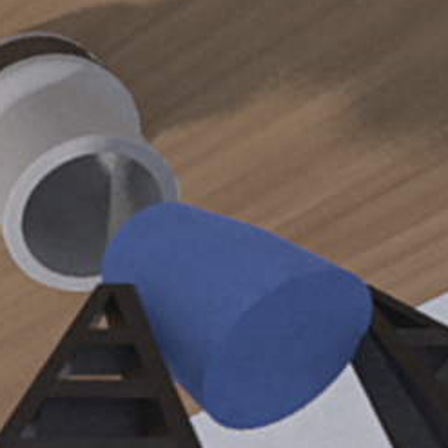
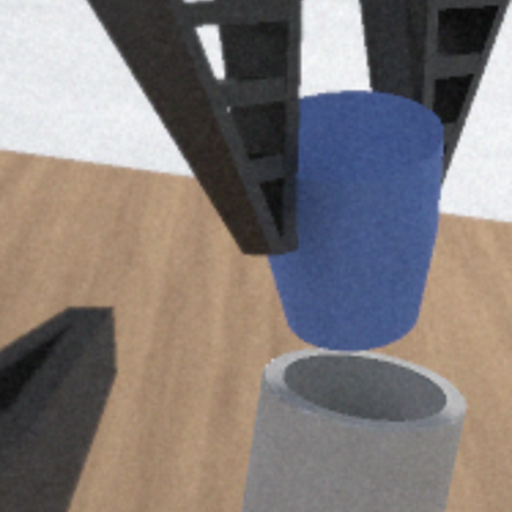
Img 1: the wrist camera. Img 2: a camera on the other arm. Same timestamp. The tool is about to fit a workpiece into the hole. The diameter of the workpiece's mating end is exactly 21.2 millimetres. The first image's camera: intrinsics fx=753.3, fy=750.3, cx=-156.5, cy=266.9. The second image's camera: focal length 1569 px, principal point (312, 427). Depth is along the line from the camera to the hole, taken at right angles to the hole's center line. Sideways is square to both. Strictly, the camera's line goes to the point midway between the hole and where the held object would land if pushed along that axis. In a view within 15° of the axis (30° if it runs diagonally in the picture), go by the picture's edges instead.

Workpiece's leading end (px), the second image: (352, 313)

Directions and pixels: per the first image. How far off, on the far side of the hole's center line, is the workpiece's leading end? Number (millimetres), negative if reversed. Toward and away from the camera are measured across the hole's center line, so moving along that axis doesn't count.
3.7

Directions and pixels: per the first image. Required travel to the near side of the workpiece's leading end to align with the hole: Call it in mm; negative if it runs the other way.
3.7

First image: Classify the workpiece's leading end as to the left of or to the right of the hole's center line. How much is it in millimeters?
Right, 4.3 mm

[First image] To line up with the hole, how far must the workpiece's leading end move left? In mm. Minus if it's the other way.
4.3
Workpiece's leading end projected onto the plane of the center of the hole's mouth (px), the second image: (338, 395)
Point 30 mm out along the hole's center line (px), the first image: (158, 326)
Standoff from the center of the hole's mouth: 11.1 mm

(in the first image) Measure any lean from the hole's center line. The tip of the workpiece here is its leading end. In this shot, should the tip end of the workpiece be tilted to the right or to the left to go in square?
It should be tilted to the right.

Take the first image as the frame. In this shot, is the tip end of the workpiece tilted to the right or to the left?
It's tilted to the left.
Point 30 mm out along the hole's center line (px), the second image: (405, 160)
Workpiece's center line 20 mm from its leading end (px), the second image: (346, 169)
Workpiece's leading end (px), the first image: (152, 254)
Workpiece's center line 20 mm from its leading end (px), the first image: (257, 332)
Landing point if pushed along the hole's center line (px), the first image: (128, 220)
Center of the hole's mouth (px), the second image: (365, 386)
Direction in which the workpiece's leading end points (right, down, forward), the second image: [0.05, 0.79, 0.61]
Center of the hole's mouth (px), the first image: (91, 218)
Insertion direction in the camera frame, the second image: [-0.15, 0.91, 0.40]

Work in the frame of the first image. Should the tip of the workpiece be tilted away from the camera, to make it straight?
Yes

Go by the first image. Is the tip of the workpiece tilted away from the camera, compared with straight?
No
